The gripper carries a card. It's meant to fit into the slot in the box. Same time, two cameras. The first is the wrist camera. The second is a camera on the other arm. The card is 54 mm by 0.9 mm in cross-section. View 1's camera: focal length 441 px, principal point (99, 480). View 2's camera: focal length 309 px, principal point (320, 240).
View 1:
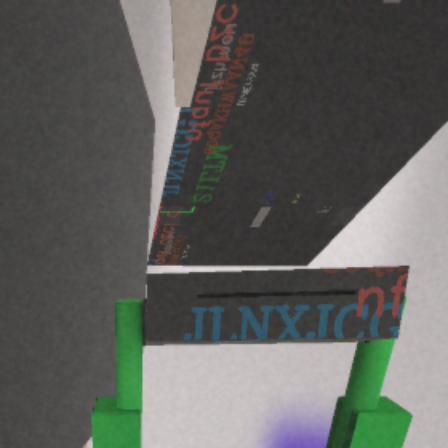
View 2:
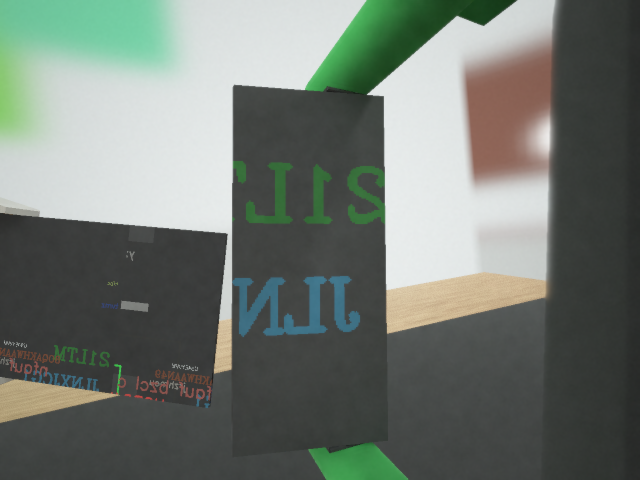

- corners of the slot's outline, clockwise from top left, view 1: (200, 293), (353, 289), (353, 293), (200, 297)
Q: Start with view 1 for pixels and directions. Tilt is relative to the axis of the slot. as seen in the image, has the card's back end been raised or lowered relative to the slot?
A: it's been raised.
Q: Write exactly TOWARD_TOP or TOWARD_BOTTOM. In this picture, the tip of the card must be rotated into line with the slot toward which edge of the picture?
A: TOWARD_TOP
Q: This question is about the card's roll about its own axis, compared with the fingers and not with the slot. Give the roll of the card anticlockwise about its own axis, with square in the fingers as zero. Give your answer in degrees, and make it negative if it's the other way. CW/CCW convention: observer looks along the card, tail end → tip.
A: 0
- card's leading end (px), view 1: (227, 265)
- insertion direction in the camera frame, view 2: [0.99, 0.00, 0.16]
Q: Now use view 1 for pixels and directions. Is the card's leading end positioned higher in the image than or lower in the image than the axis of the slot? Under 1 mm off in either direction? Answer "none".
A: higher
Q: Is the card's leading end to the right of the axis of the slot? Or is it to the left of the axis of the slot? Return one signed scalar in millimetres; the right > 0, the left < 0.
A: -18.7
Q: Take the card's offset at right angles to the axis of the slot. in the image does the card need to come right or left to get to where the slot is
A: right
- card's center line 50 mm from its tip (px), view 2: (73, 302)
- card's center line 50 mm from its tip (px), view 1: (290, 157)
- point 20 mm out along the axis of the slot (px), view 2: (164, 261)
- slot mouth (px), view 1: (275, 293)
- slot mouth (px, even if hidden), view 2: (238, 260)
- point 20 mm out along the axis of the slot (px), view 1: (294, 284)
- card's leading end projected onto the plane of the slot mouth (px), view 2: (241, 318)
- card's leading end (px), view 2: (218, 319)
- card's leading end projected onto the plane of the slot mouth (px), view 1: (223, 269)
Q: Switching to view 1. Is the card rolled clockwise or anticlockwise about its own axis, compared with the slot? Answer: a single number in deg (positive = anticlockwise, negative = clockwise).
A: 0
